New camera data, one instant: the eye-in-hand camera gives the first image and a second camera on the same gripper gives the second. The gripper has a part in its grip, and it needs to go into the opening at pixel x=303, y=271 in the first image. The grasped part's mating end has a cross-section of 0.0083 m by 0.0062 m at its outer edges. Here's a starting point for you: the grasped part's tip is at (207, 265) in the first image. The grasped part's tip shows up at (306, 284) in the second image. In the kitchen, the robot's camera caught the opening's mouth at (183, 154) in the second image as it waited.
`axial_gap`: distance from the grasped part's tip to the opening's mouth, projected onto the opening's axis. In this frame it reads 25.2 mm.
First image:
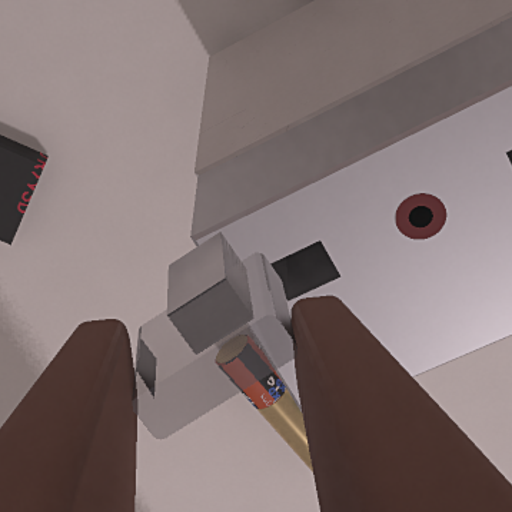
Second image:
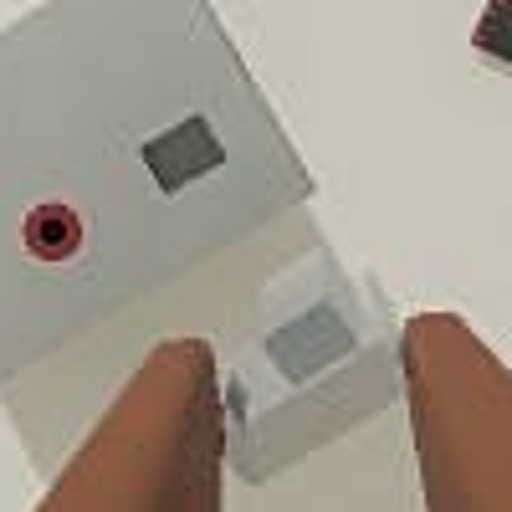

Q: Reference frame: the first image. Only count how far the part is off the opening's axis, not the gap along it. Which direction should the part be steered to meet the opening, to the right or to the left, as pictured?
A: It should be steered to the right.

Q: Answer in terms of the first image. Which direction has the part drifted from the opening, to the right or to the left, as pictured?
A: It has drifted to the left.

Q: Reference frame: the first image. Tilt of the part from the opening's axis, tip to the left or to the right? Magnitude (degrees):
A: 3.6° left

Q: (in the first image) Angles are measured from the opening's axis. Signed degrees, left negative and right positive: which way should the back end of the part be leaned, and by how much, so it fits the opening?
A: -3.6°

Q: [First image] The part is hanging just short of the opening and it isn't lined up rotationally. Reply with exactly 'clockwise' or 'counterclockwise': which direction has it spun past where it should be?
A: counterclockwise

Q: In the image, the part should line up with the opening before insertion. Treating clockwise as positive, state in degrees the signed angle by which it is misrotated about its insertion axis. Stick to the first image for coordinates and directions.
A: -4.4°

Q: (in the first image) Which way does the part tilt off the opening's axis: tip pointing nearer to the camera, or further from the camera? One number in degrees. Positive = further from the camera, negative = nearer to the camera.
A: 10.5

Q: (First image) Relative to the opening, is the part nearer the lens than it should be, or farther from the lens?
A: Nearer

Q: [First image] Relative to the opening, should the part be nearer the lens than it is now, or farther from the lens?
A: Farther

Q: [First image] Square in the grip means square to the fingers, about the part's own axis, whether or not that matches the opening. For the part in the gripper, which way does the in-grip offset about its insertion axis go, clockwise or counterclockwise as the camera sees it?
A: counterclockwise
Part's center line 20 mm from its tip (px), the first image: (210, 317)
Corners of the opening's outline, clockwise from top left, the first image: (266, 265), (320, 240), (341, 276), (287, 301)
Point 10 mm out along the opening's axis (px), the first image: (305, 303)
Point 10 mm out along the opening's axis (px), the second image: (182, 157)
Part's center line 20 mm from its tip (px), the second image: (310, 345)
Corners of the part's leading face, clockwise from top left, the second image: (263, 282), (320, 245), (349, 285), (292, 322)
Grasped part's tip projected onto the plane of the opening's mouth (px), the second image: (291, 259)
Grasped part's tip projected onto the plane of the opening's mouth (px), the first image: (214, 186)

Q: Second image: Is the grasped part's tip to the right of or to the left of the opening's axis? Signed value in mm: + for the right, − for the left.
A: 14.1

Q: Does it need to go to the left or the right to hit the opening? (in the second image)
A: left
